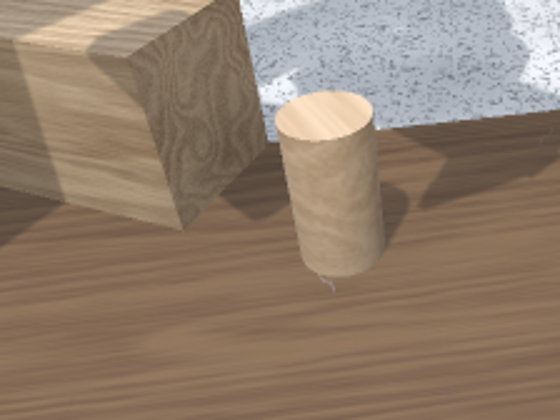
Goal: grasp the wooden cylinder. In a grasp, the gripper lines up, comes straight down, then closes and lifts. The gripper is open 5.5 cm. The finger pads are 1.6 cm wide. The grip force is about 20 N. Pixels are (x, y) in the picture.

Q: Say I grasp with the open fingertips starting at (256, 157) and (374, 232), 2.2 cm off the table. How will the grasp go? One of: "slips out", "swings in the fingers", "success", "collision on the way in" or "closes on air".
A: success
